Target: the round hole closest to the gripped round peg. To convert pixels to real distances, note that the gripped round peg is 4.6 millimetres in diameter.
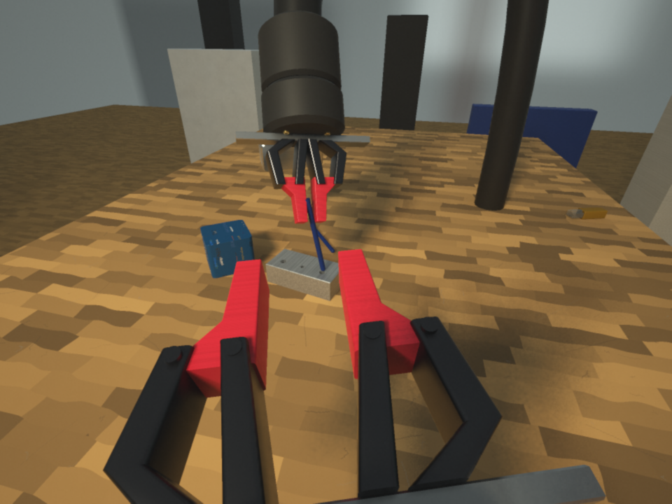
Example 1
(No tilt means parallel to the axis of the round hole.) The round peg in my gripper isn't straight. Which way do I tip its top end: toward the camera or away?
Toward the camera.

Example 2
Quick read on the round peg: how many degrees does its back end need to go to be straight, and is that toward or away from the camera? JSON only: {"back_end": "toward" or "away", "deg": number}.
{"back_end": "toward", "deg": 4}

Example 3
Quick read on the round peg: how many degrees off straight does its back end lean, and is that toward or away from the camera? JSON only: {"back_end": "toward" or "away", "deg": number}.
{"back_end": "away", "deg": 4}

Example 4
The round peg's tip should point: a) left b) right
a
